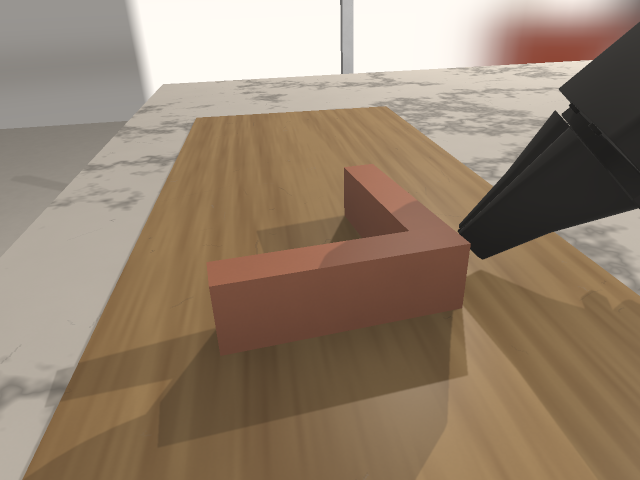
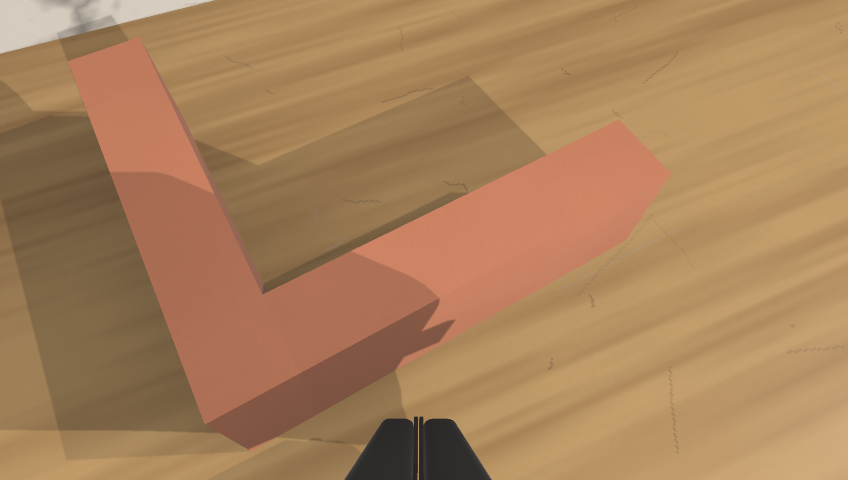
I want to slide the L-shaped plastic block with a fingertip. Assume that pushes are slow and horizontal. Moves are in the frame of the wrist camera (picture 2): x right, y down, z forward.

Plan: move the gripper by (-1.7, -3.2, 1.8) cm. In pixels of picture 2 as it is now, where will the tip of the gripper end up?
(339, 271)

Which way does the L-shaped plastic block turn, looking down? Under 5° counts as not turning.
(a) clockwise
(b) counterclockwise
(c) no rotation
c

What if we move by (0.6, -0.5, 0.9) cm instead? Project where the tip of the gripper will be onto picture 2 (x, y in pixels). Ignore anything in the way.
(451, 411)

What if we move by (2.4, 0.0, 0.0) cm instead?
(552, 452)
